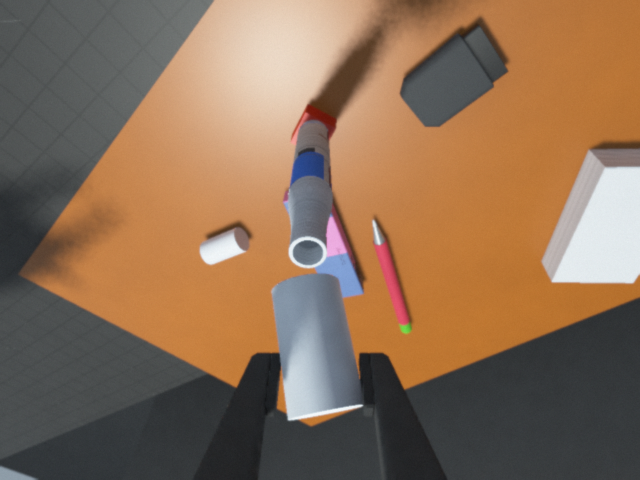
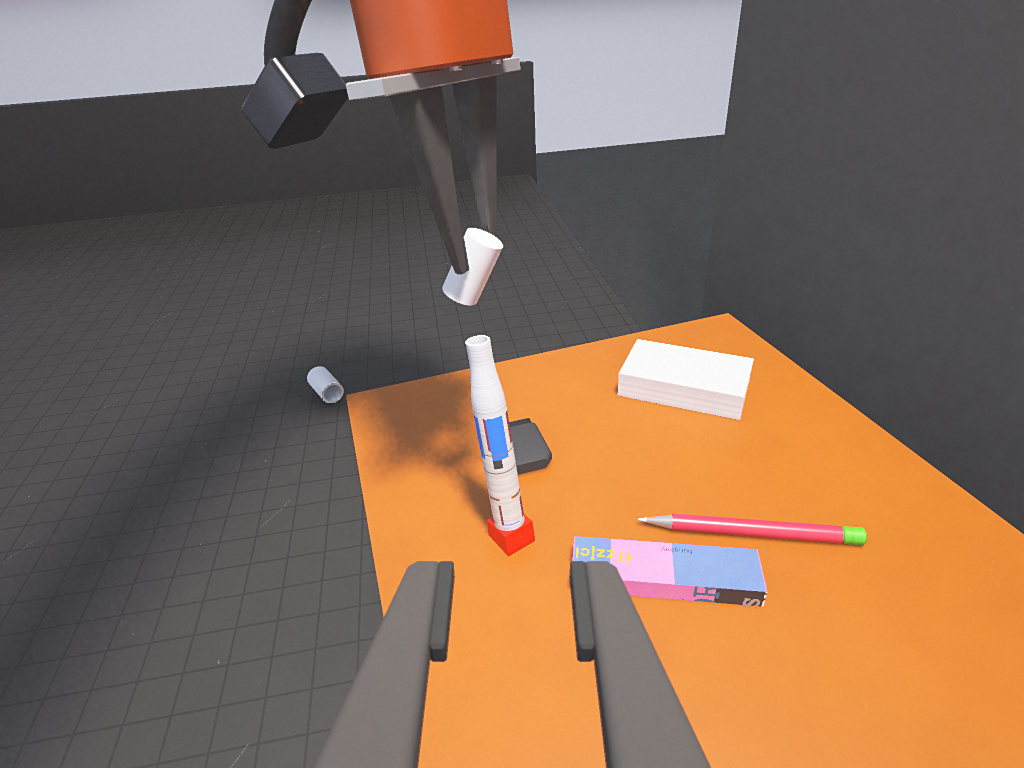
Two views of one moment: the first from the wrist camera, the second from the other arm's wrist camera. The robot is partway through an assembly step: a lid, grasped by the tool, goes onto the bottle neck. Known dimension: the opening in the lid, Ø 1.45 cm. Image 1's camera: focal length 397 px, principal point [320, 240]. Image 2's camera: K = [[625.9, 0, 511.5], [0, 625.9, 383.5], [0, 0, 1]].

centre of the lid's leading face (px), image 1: [305, 286]
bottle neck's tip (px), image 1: [308, 253]
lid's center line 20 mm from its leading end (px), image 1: [318, 361]
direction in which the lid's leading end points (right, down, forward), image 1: [-0.17, -0.89, 0.42]
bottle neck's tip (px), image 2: [477, 340]
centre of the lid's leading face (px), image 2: [459, 295]
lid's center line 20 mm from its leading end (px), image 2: [475, 260]
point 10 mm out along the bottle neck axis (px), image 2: [474, 322]
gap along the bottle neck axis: 24.1 mm
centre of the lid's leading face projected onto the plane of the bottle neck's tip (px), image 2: [467, 339]
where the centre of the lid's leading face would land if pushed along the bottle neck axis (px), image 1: [307, 237]
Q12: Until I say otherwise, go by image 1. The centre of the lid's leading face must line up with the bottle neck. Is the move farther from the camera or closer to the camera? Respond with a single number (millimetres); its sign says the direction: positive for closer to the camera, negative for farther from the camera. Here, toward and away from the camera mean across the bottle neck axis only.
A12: -6.0
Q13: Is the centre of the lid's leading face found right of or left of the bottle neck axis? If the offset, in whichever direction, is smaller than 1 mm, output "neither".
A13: neither
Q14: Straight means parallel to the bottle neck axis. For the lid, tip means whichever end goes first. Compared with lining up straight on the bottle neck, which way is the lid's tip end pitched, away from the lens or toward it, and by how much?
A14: Toward the lens, 30.7°
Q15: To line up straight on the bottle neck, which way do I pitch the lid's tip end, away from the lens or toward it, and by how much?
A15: Away from the lens, 30.7°
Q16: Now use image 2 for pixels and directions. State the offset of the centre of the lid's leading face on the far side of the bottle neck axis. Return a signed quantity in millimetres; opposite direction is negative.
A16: 3.4
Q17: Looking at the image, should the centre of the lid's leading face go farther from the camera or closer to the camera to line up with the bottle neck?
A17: closer
